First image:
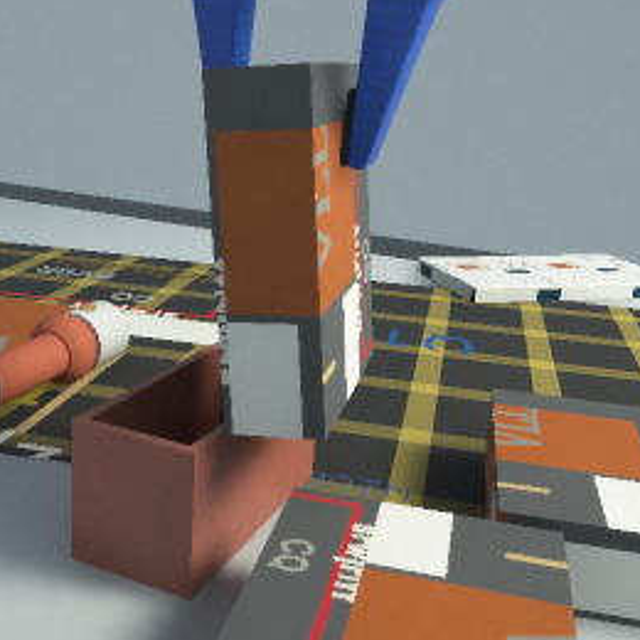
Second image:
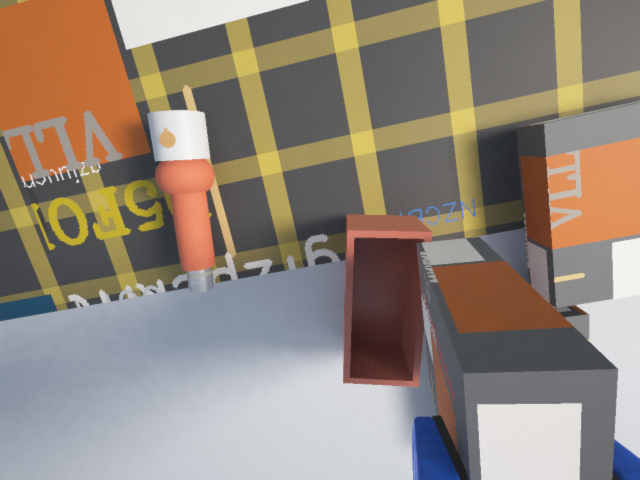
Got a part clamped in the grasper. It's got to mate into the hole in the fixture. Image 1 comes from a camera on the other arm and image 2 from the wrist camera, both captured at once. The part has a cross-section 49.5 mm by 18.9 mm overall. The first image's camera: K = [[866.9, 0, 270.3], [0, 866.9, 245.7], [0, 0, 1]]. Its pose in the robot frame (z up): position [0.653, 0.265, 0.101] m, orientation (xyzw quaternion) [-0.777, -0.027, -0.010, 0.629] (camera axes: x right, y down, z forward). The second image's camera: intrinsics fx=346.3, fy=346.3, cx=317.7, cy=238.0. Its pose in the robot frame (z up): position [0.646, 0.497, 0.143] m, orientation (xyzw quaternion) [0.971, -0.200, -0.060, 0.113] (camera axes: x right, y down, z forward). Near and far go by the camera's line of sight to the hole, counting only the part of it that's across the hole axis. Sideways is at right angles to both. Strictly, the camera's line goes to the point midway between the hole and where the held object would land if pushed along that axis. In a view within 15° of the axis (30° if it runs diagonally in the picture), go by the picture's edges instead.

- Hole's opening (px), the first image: (208, 387)
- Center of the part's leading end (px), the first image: (307, 389)
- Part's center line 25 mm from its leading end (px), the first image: (302, 271)
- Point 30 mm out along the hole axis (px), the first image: (213, 251)
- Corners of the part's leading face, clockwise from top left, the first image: (294, 350), (373, 353), (325, 440), (224, 433)
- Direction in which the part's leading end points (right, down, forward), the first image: [0.05, 0.98, 0.19]
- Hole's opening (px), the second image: (384, 312)
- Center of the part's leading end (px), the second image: (452, 311)
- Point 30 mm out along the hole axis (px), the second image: (397, 364)
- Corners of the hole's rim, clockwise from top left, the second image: (354, 237), (424, 238), (412, 381), (349, 378)
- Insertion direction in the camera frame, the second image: [0.07, -0.24, 0.97]
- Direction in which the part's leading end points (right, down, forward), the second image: [0.17, -0.26, 0.95]
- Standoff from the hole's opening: 3.4 mm
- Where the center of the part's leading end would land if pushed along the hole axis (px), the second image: (449, 307)
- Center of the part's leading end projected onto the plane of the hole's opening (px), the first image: (306, 404)
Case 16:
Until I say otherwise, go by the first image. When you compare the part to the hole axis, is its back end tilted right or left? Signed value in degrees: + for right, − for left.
-6
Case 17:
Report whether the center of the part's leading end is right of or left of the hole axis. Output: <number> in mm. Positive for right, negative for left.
20.8
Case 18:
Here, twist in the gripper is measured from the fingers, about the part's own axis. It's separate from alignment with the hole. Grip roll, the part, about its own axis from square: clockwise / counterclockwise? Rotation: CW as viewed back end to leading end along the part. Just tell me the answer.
Counterclockwise
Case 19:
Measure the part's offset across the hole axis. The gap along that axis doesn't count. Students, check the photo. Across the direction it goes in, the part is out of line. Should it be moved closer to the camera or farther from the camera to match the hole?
Farther
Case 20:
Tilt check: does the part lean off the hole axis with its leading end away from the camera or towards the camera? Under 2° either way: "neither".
neither
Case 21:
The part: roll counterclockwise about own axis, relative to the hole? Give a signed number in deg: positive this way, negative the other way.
9
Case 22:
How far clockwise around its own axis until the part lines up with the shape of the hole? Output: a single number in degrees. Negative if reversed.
9
